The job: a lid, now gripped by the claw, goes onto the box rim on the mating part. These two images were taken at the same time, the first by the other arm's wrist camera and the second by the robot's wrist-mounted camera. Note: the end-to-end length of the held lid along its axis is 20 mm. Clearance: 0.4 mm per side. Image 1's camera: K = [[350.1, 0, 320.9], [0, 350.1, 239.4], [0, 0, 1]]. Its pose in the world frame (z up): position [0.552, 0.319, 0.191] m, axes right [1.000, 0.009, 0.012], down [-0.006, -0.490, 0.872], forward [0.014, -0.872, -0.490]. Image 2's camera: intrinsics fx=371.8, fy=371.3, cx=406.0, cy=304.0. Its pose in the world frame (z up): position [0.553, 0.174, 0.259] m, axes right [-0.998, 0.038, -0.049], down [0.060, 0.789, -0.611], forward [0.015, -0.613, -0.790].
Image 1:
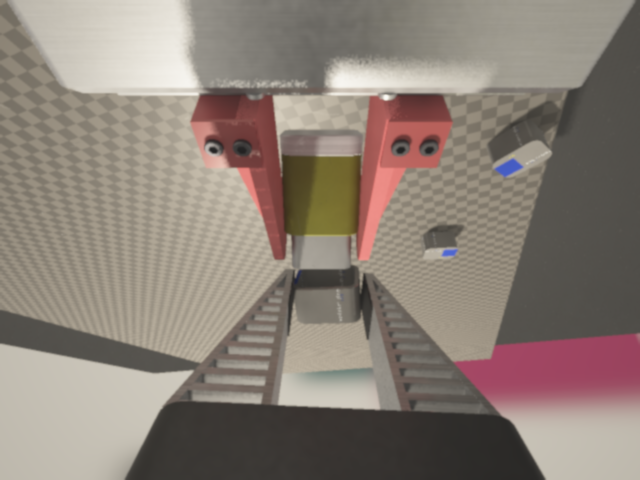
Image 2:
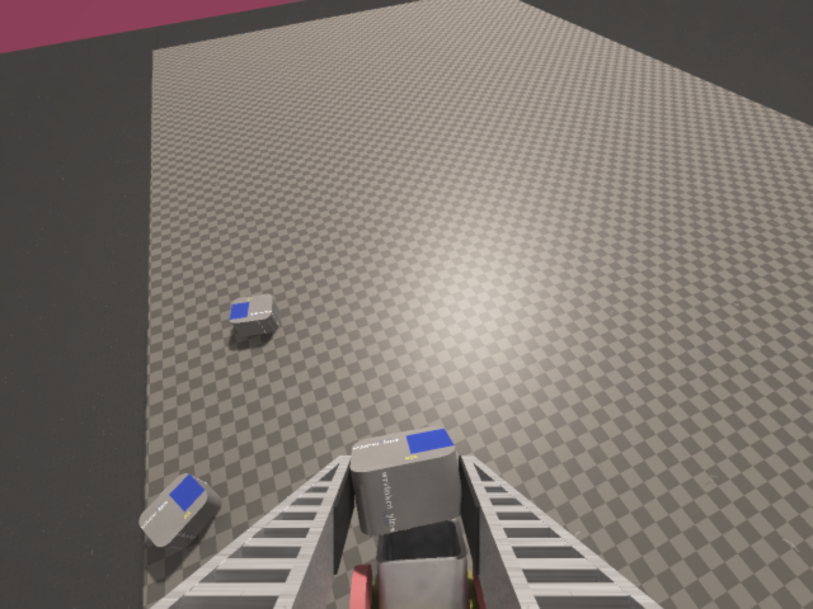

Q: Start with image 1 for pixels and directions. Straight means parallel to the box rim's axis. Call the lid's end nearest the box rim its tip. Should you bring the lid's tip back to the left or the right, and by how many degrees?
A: The right, 5°
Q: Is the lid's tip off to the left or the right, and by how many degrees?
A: The left, 5°
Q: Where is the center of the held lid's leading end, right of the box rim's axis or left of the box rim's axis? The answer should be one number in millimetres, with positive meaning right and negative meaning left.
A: 2.8
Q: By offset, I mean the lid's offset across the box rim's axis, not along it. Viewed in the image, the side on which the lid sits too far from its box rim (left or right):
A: Right
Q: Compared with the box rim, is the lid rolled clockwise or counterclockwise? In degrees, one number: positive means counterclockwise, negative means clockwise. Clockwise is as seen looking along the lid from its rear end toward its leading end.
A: 6
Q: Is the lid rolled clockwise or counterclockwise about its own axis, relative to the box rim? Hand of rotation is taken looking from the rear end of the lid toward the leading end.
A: Counterclockwise
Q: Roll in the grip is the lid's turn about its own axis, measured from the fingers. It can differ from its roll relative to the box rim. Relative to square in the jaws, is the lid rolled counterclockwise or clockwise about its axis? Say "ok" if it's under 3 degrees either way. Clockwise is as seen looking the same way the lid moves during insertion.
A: Counterclockwise
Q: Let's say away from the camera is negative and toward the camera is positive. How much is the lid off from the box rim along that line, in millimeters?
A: -2.0 mm
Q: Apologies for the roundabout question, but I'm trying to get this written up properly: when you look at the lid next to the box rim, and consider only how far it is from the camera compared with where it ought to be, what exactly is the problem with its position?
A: It's too far from the camera
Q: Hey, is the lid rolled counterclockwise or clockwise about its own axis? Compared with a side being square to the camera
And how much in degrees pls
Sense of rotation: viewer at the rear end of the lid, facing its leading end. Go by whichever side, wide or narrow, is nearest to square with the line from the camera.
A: Counterclockwise, 8 degrees
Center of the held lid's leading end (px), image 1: (326,276)
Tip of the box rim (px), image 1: (321,259)
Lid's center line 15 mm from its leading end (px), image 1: (329,301)
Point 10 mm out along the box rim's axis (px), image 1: (321,276)
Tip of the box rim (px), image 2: (420,539)
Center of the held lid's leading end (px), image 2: (410,504)
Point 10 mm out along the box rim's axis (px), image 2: (418,509)
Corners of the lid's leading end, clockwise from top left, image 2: (361,493), (450,475), (468,516), (359,540)
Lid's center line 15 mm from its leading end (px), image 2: (403,460)
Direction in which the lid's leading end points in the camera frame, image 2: [0.15, 0.99, 0.03]
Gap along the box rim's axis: 10.9 mm
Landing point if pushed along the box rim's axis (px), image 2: (412,536)
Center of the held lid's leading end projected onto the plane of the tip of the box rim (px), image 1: (326,257)
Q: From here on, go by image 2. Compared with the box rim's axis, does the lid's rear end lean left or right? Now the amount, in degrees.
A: Left, 5 degrees
